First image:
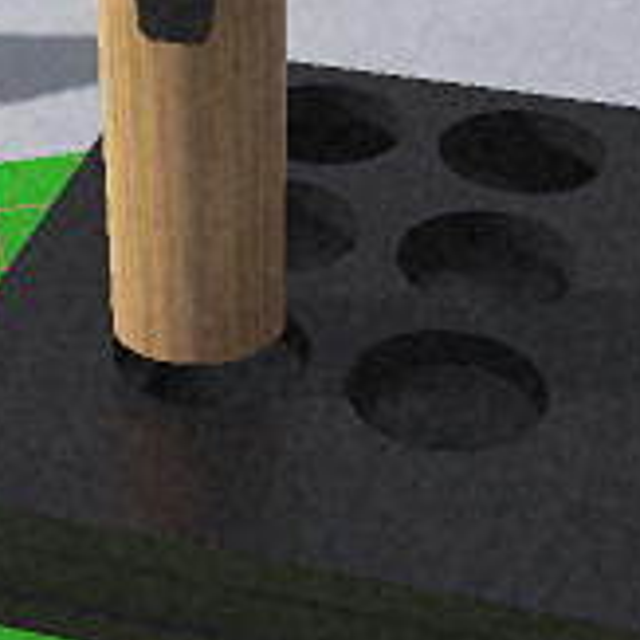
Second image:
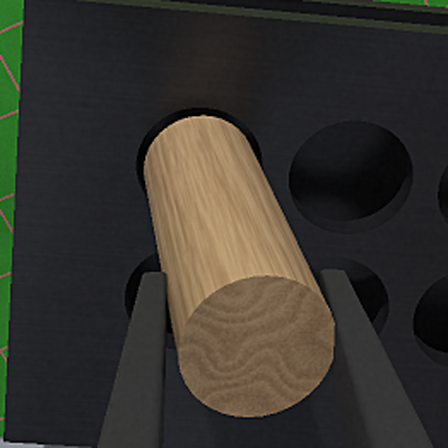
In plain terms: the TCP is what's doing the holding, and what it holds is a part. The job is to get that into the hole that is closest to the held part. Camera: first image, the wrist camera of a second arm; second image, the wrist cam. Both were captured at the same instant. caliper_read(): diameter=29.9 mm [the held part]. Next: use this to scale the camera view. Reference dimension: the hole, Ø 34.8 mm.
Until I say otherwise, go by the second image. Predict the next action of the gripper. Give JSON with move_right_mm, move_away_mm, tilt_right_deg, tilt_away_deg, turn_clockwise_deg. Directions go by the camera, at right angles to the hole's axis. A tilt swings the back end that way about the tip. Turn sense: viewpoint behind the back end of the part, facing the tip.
{"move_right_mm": 0.1, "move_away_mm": 2.1, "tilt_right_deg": -7, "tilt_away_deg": 2, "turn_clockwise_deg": 0}
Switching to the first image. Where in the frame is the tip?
(199, 322)
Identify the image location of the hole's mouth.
(211, 348)
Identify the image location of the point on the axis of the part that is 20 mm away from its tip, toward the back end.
(196, 216)
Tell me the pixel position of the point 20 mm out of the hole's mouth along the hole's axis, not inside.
(210, 252)
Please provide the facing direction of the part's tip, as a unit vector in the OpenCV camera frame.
[0.01, 0.83, 0.56]
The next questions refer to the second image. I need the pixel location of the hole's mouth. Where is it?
(199, 166)
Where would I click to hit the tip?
(199, 167)
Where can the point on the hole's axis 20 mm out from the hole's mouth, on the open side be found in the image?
(200, 201)
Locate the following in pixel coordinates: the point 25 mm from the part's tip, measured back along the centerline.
(213, 210)
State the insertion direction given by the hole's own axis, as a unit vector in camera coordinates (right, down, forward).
[-0.03, -0.29, 0.96]
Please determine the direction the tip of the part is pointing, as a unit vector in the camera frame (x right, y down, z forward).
[-0.15, -0.26, 0.95]
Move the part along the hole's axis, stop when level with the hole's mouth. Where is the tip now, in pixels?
(199, 159)
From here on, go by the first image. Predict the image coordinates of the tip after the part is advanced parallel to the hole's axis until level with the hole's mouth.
(199, 347)
